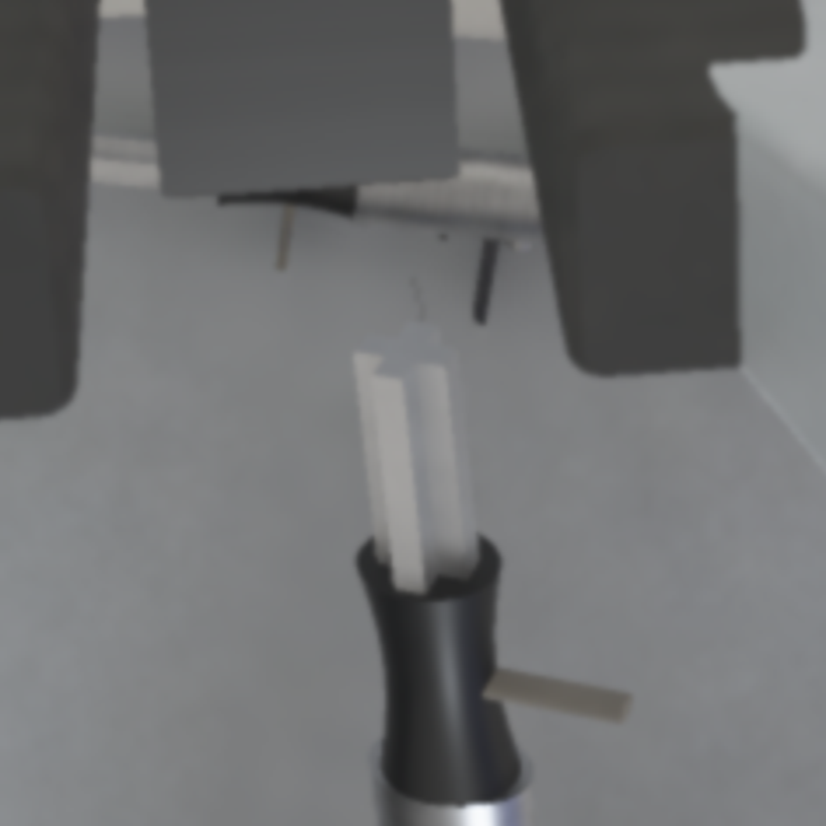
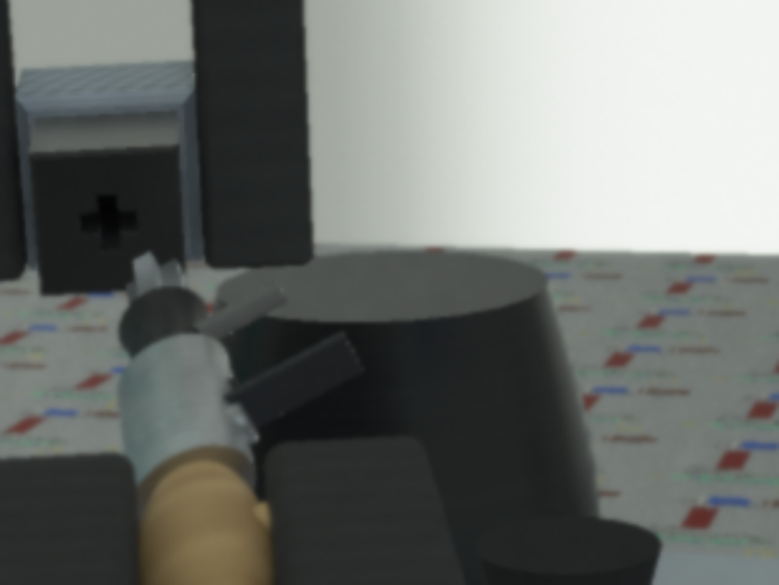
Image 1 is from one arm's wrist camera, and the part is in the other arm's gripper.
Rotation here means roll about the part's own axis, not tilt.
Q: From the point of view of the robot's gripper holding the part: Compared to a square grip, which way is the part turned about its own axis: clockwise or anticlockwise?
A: anticlockwise
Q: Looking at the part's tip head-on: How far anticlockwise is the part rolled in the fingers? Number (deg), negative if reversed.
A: -25
